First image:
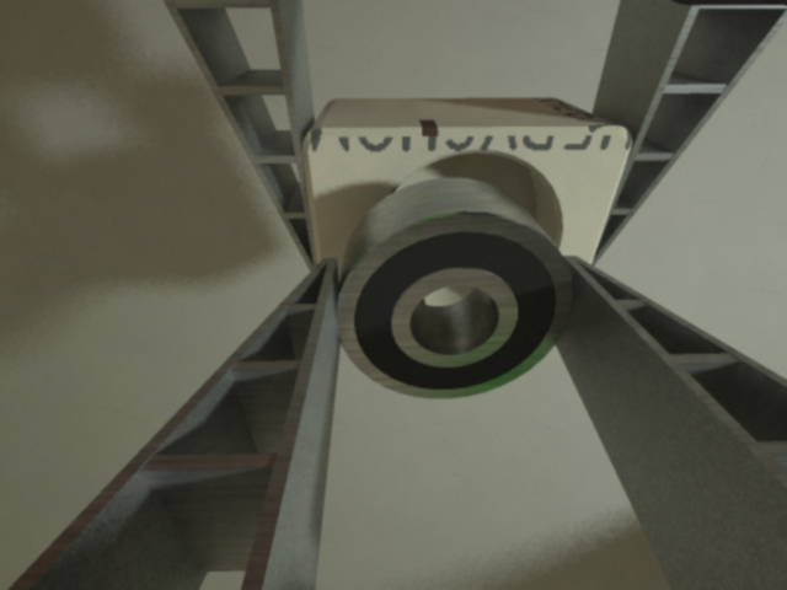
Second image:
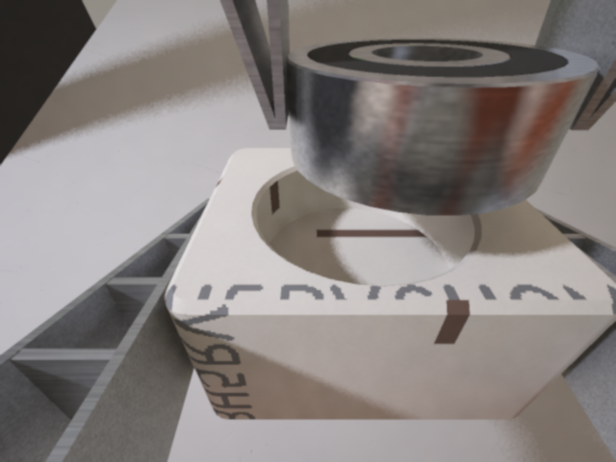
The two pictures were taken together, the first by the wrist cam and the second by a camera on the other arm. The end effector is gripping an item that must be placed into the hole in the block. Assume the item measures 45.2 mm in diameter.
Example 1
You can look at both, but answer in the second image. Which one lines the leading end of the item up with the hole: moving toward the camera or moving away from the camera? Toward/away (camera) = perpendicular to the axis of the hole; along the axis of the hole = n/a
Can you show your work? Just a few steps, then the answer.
The second image: leading end at (406,150), hole at (361,203)
The first image: leading end at (441,276), hole at (466,247)
Let g be the gap along the axis, d the offset away from the second image's camera, and s the offset to the right in the second image
s ≈ 7.1 mm
In the second image it looks 11.2 mm out along the axis: 0.85 g + 0.53 d - 0.03 s = 11.2
In the first image it looks -7.3 mm across the axis (right is positive): -0.64 d - 0.77 s = -7.3
Solving: g = 11.6 mm, d = 2.9 mm
Final answer: Toward
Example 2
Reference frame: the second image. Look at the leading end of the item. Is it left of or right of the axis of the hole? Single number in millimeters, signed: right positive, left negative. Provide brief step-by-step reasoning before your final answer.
Leading end at (406,150), hole at (361,203)
Gap along the axis ≈ 11.7 mm
Pushed straight in, it lands at (395,200)
Its miss has a component of 33.2 px right
Scale that way ≈ 4.69 px/mm
Offset = 33.2 / 4.69 = 7.1 mm
Final answer: 7.1
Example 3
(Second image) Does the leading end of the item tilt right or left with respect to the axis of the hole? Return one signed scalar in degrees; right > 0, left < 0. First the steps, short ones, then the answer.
Leading end at (406,150)
10 mm back along its center line: (416,95)
If it were straight, that would be at (417,95)
The difference has a component of 1.0 px left
At about 5.95 px/mm, that's 1.0 / 5.95 = 0.2 mm
Its tail end leans asin(0.2 / 10) = 1° that way, so its leading end points right
Final answer: 1
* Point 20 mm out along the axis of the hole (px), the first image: (483,293)
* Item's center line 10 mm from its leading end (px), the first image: (449,302)
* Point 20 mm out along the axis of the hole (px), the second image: (374,107)
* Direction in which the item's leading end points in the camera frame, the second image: [0.02, 0.79, 0.61]
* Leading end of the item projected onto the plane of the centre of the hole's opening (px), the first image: (435,251)
